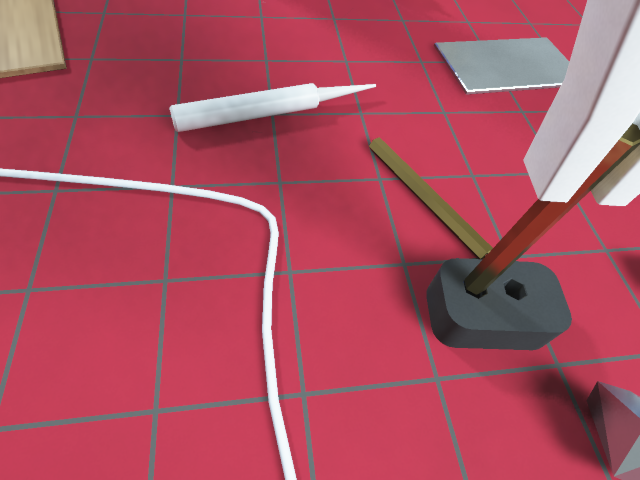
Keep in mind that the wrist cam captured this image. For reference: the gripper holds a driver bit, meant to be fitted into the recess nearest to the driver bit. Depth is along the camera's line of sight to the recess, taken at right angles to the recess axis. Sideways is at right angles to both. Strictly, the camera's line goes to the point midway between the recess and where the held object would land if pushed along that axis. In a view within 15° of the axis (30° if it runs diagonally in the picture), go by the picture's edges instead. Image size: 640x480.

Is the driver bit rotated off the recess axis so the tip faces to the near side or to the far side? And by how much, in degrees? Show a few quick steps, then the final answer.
Tip at (474, 285)
50 mm back along its center line: (560, 197)
If it were straight, that would be at (555, 184)
The difference has a component of 7.6 px to the near side
At about 2.77 px/mm, that's 7.6 / 2.77 = 2.7 mm
Its top leans asin(2.7 / 50) = 3° that way, so its tip points to the far side
Answer: 3 degrees to the far side
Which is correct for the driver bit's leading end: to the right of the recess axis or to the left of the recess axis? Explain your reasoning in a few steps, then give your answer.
Tip at (474, 285), recess at (475, 287)
Gap along the axis ≈ 0.4 mm
Pushed straight in, it lands at (473, 285)
Its miss has a component of 2.3 px left
Scale that way ≈ 3.16 px/mm
Offset = 2.3 / 3.16 = 0.7 mm
Answer: left
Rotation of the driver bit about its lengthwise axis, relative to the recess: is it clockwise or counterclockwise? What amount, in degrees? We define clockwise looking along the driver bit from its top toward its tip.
1 degree clockwise
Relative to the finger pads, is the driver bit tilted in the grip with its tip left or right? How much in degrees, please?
1 degree left
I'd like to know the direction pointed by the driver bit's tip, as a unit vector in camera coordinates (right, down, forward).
[-0.10, 0.50, 0.86]
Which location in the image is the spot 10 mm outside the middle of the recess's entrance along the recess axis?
(488, 272)
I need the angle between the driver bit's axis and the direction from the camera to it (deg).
35
